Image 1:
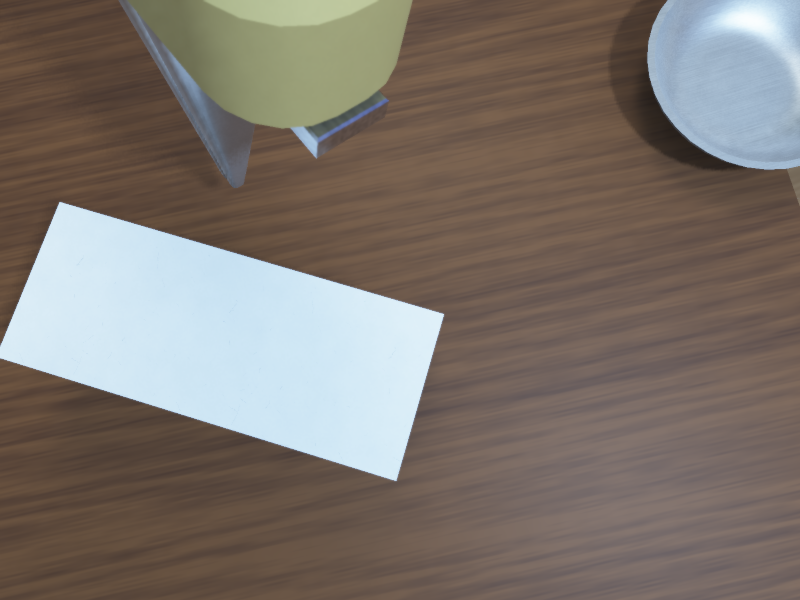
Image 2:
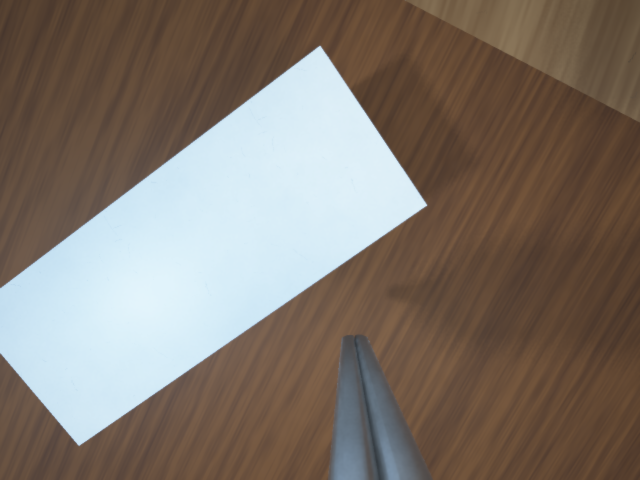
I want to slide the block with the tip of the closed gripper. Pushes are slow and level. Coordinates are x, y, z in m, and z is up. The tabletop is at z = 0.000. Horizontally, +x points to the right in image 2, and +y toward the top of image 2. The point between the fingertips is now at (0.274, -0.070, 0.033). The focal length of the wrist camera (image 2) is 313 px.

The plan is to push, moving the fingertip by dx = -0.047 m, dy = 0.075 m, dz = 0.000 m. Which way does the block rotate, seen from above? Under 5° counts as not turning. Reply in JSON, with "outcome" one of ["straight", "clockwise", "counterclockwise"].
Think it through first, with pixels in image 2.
The push goes from (354, 339) to (221, 129).
In image 2, it goes mostly up.
The center of mass is at (220, 248). Projected to the push's height, it's at (214, 251).
The push's line passes right of the center of mass.
Pushing up, right of the center of mass, turns it counterclockwise.
Answer: {"outcome": "counterclockwise"}
